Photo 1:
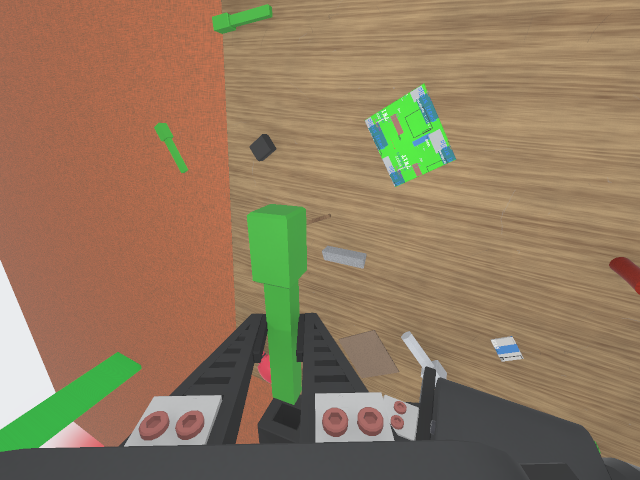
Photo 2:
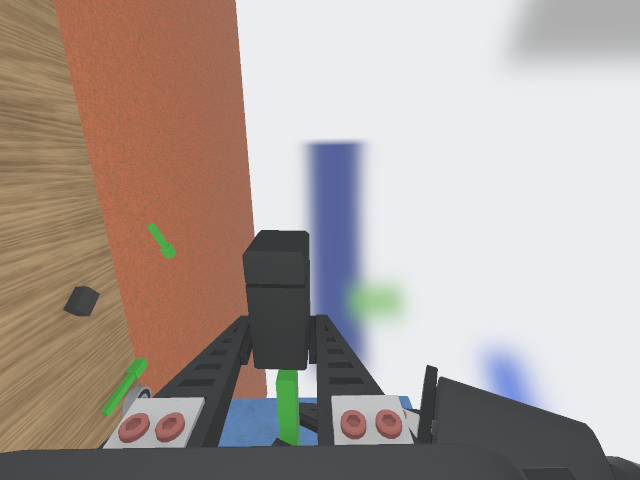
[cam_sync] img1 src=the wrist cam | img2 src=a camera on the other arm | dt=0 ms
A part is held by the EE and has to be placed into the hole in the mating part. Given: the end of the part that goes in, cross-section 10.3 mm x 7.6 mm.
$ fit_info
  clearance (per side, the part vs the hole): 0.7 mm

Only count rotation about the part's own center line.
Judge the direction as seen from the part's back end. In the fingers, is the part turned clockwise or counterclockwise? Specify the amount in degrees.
23° clockwise
